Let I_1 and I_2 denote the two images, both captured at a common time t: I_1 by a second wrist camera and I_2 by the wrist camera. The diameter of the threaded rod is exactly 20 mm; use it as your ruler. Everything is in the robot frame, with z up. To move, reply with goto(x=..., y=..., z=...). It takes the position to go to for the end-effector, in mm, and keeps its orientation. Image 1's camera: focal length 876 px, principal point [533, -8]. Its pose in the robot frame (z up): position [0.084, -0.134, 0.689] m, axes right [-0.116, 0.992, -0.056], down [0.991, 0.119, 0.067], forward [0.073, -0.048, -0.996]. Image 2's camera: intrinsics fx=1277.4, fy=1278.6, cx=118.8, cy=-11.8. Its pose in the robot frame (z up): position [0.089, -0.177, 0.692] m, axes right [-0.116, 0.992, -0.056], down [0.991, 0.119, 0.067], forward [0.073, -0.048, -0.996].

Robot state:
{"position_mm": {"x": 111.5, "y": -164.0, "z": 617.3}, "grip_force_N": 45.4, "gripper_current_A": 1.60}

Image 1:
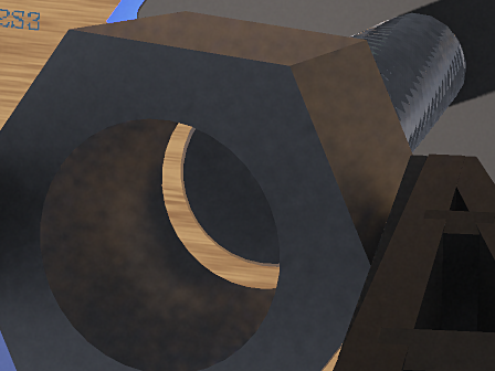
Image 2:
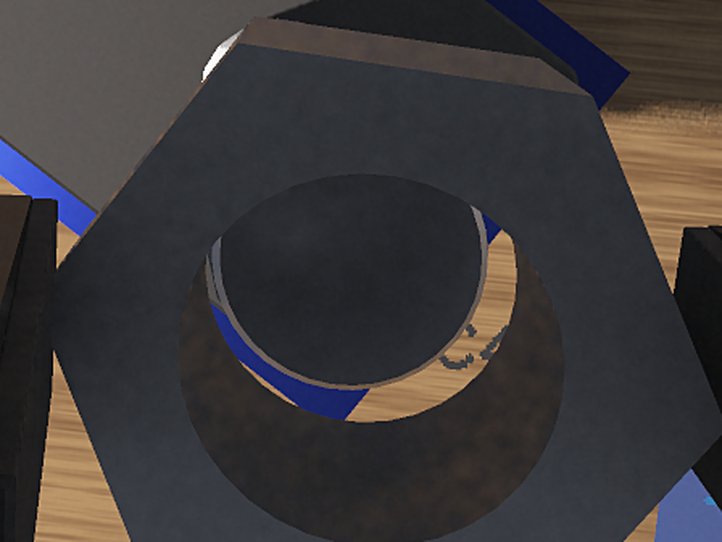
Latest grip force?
45.4 N
